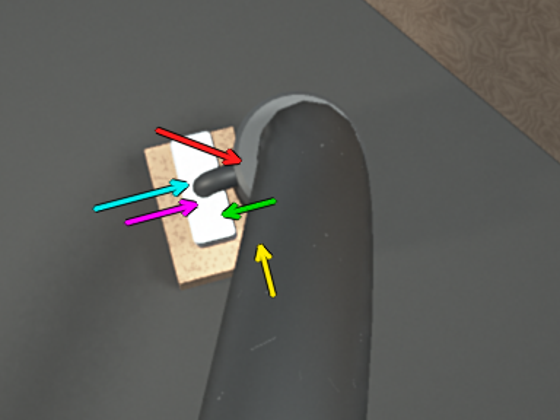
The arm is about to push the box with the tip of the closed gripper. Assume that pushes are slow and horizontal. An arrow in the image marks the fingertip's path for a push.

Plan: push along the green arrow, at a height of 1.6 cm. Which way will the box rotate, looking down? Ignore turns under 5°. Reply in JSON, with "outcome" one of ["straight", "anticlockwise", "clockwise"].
{"outcome": "straight"}
